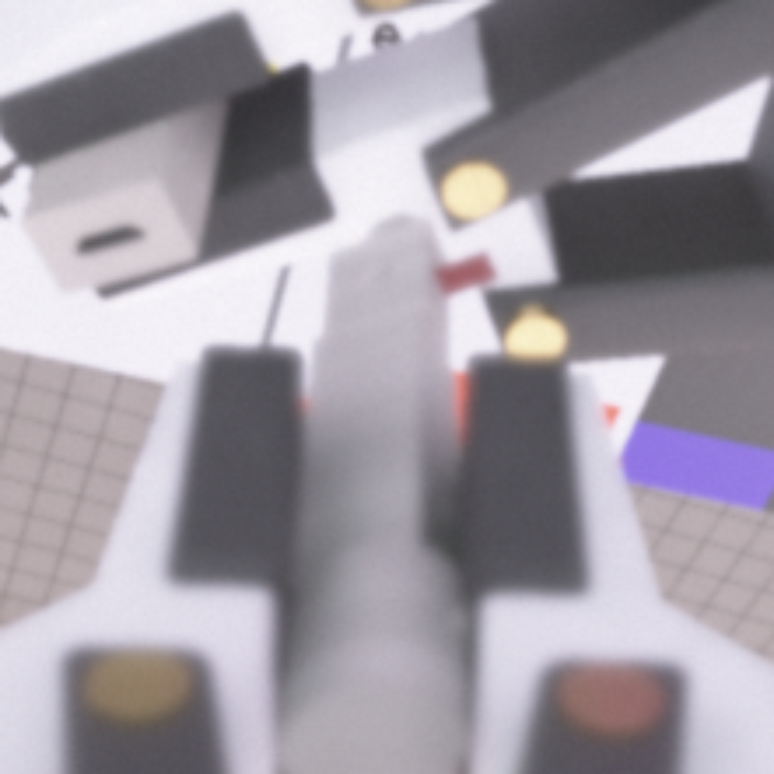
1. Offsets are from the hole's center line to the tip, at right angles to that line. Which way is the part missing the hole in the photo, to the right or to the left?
It's missing it to the right.
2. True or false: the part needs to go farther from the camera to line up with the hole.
True
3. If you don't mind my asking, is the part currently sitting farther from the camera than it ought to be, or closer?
closer
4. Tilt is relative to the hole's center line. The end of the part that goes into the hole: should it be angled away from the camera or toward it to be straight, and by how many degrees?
Toward the camera, 8°
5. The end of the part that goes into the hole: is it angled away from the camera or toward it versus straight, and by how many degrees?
Away from the camera, 8°
